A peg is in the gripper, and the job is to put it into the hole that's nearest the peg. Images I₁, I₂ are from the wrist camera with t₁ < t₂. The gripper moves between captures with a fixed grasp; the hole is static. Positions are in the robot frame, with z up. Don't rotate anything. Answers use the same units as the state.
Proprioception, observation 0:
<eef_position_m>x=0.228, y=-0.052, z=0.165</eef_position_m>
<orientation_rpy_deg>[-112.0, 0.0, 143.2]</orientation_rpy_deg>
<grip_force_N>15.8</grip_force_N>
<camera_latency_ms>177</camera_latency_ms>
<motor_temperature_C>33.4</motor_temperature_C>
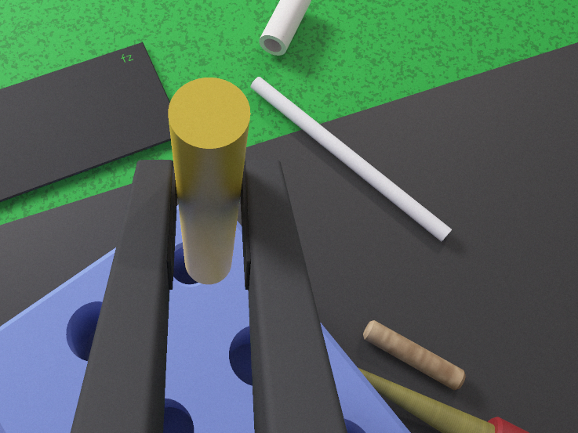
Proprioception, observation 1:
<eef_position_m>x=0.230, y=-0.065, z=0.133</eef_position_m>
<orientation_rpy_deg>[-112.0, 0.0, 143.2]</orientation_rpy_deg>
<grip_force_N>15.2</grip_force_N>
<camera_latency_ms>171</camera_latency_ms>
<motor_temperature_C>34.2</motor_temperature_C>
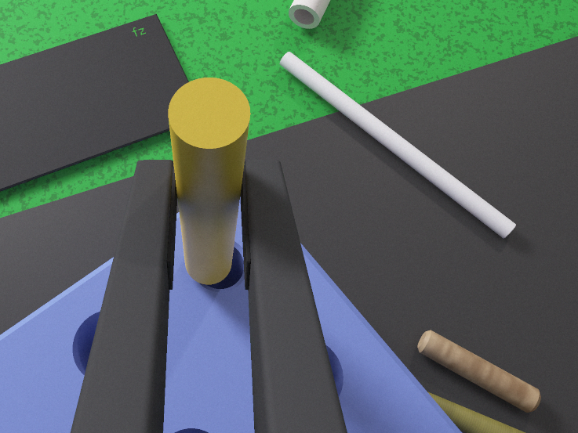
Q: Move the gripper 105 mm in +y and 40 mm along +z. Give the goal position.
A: x=0.230, y=0.040, z=0.173
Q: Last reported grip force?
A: 15.2 N
